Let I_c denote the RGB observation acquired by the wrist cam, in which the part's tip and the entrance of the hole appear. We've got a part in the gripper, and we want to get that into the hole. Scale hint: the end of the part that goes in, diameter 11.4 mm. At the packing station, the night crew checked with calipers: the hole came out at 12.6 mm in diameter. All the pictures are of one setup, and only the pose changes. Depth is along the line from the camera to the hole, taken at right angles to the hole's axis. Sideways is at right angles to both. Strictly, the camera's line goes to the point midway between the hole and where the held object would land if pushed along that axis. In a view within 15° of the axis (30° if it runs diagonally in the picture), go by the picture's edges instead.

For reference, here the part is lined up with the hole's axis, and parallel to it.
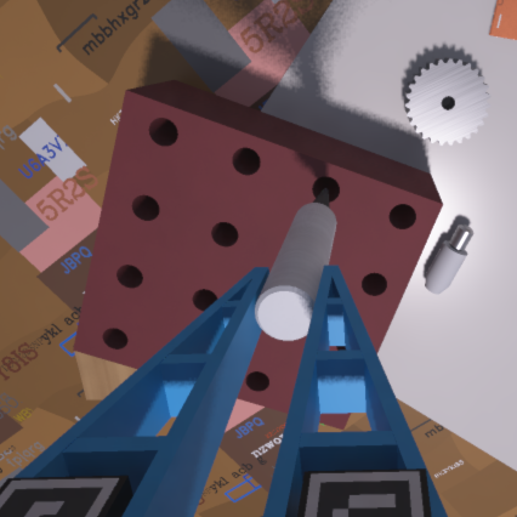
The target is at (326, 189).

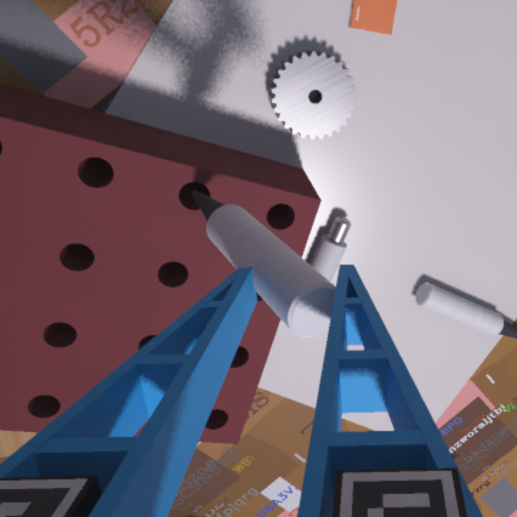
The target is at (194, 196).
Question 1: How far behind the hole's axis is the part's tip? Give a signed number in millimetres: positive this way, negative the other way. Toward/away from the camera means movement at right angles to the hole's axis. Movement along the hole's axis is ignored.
-1.8
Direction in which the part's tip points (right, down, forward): [-0.58, -0.31, 0.76]
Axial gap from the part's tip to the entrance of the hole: 0.5 mm

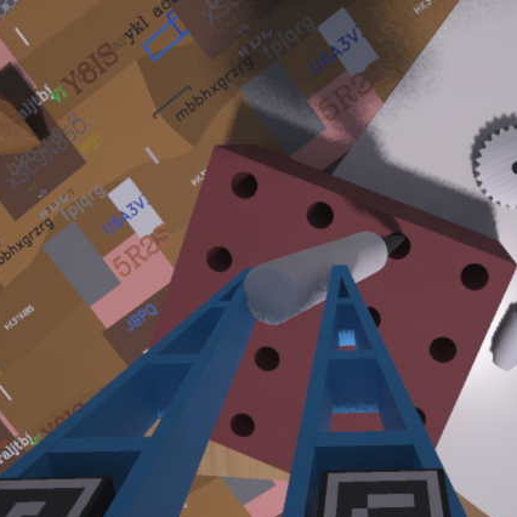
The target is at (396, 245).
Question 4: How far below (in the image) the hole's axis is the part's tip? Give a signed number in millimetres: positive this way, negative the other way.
-4.0
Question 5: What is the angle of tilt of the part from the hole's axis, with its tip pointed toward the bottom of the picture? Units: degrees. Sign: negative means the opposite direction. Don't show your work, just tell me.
3
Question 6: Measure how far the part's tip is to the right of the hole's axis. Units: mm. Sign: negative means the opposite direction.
2.6
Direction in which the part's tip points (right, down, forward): [0.37, -0.08, 0.92]
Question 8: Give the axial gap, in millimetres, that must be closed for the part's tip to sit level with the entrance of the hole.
Can't tell exactly from nearly end-on: about 0 to 4 mm. A side view would help.

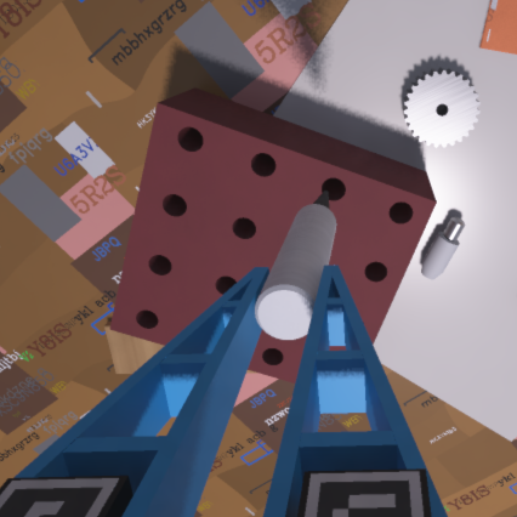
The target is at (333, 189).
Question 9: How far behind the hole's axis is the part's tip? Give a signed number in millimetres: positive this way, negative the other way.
-8.3
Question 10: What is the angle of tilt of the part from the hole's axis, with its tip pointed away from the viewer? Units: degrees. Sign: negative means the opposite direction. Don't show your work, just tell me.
3
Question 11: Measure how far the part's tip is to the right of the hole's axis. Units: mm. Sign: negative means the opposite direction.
-3.2
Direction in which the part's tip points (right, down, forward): [0.00, -0.32, 0.95]
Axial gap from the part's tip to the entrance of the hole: 30.0 mm

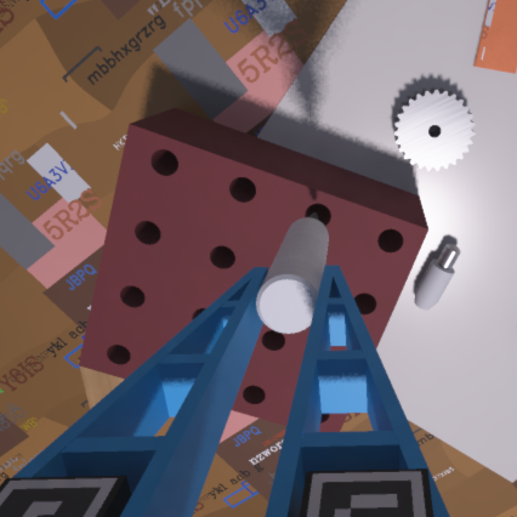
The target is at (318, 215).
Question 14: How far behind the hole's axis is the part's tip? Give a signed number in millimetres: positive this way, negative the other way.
-4.1
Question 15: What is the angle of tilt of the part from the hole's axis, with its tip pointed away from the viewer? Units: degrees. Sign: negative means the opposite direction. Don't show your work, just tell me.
8
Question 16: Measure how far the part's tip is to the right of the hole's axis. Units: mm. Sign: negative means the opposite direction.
-1.6
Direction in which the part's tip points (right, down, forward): [-0.06, -0.20, 0.98]
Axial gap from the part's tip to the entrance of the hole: 10.8 mm

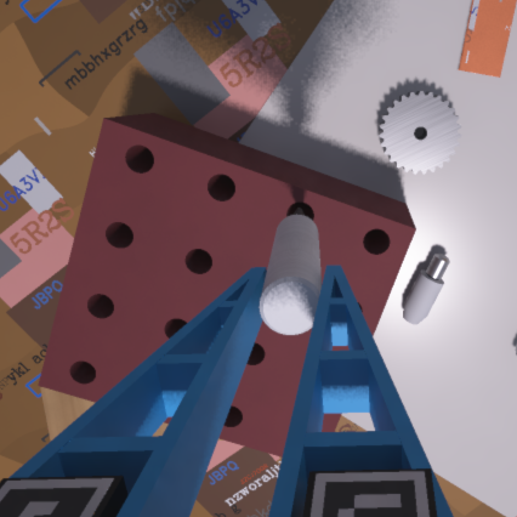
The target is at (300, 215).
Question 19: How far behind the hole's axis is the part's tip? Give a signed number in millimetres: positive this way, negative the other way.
-2.5
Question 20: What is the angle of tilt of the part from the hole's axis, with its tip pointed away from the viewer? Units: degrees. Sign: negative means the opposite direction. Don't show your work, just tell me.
3
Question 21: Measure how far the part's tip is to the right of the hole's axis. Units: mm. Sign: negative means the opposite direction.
-1.5
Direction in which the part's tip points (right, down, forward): [-0.13, -0.23, 0.97]
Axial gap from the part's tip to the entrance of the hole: 1.8 mm

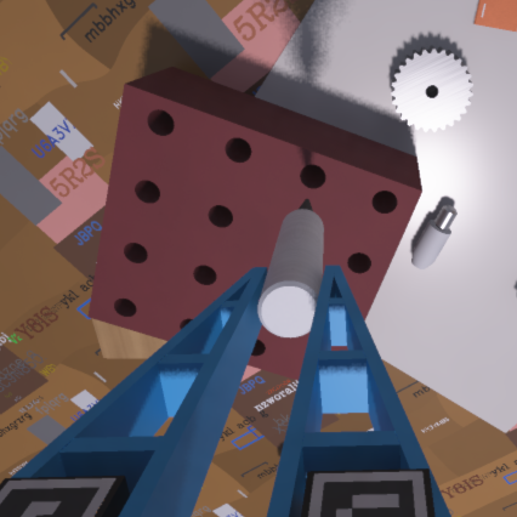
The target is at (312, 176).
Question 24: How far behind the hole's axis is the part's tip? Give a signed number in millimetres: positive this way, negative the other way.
4.0
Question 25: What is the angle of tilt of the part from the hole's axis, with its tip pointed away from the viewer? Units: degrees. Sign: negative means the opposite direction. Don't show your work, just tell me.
10
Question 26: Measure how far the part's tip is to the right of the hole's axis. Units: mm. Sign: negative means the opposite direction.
1.7
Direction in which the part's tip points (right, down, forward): [-0.09, -0.27, 0.96]
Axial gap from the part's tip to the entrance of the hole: 19.7 mm

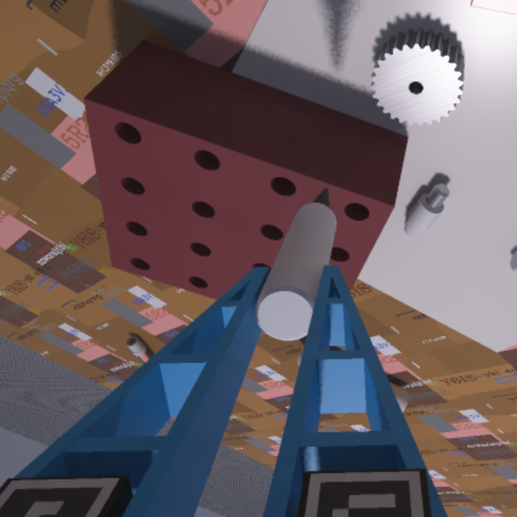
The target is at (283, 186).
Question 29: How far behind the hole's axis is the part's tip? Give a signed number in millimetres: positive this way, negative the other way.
-15.9
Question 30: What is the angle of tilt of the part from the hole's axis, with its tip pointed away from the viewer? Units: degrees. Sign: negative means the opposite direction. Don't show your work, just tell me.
29
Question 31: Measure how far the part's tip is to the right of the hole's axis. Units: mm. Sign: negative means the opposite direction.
18.8
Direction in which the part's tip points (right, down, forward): [0.00, -0.33, 0.94]
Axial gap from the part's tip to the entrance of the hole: 7.3 mm
